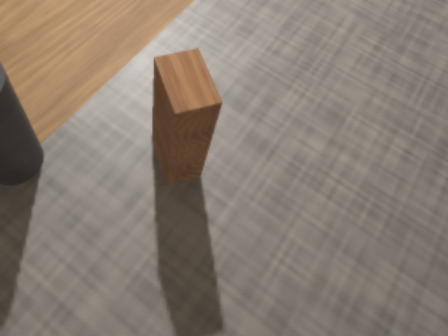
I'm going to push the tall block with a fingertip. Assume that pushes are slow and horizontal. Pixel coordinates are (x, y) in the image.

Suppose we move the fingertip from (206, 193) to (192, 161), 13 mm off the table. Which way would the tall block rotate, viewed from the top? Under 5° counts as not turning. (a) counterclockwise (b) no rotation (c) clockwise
a
